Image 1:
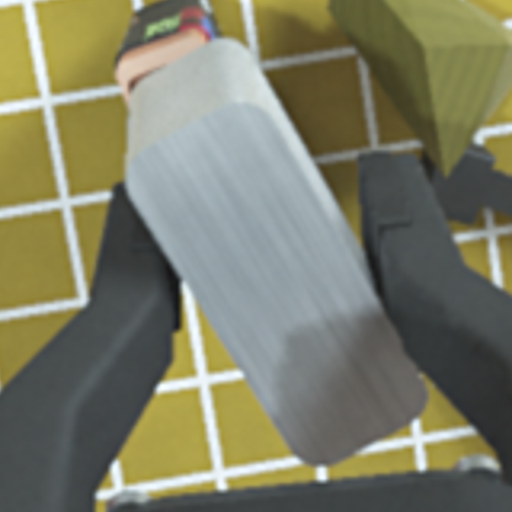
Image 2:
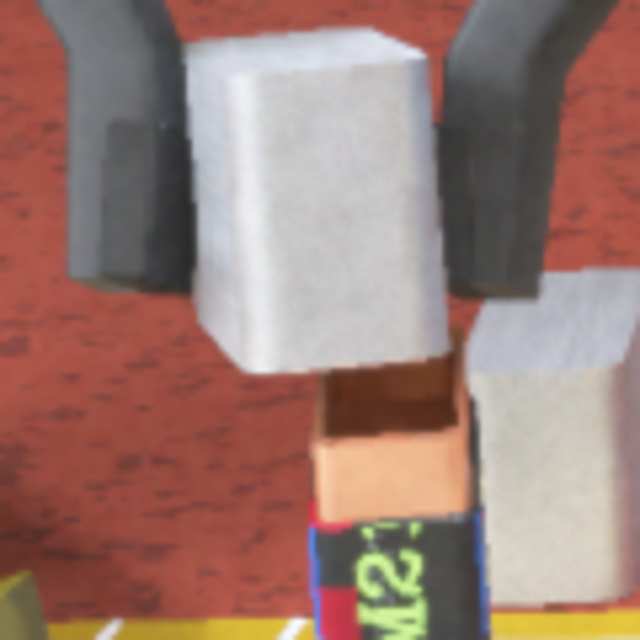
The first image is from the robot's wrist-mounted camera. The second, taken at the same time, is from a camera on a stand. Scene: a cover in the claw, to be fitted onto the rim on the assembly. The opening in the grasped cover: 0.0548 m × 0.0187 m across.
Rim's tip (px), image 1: x=208, y=184
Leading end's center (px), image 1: x=258, y=198
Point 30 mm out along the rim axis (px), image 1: x=211, y=247
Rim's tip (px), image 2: x=391, y=383
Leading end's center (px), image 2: x=319, y=336
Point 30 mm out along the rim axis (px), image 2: x=374, y=123
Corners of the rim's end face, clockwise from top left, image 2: x=321, y=333, x=464, y=323, x=467, y=437, x=311, y=448
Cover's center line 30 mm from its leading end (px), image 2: x=299, y=73
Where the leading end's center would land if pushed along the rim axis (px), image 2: x=322, y=379
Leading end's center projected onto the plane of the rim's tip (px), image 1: x=256, y=188
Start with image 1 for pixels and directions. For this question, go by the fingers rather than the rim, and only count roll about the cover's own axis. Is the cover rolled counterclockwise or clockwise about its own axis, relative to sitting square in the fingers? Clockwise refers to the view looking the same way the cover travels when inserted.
Counterclockwise
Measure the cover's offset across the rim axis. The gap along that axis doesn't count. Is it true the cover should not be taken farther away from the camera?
Yes
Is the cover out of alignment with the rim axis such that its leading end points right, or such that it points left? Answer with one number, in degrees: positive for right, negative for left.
-2.3
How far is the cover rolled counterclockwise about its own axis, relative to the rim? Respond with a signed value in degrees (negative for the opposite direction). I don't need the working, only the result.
+8.7
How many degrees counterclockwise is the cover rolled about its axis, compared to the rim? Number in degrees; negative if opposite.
+8.7
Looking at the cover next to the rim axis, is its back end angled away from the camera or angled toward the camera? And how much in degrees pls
Away, 5.9°
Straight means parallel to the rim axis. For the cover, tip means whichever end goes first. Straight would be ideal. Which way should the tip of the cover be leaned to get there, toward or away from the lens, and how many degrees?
Away from the lens, 5.9°
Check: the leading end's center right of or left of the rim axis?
Right
